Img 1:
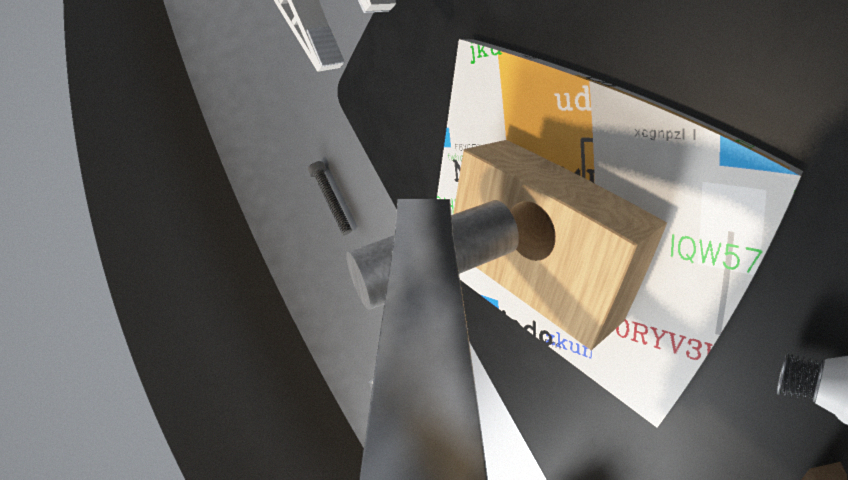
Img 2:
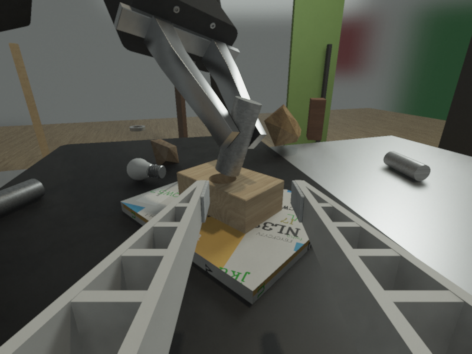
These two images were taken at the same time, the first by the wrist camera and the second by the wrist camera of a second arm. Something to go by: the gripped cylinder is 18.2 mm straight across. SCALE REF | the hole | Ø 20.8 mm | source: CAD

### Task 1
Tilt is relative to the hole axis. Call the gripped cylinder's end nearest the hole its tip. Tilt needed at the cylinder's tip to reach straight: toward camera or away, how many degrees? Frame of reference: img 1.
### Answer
Away, 16.7°
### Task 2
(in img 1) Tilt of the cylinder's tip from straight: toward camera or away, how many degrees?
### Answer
Toward, 16.7°
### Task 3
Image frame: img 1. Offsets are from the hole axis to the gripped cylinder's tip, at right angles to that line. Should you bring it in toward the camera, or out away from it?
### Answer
In toward the camera
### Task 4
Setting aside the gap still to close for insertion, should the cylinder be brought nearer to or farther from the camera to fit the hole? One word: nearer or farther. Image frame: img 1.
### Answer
nearer
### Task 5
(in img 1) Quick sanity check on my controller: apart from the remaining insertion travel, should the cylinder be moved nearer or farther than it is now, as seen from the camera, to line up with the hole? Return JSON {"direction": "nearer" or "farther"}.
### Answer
{"direction": "nearer"}
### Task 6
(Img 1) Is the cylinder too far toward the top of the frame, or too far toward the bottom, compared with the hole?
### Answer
Too far toward the top
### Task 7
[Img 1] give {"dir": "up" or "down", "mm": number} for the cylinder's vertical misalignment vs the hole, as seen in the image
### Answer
{"dir": "up", "mm": 5.2}
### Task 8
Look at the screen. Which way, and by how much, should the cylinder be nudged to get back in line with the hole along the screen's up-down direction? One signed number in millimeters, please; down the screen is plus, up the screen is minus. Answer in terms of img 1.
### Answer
+5.2 mm
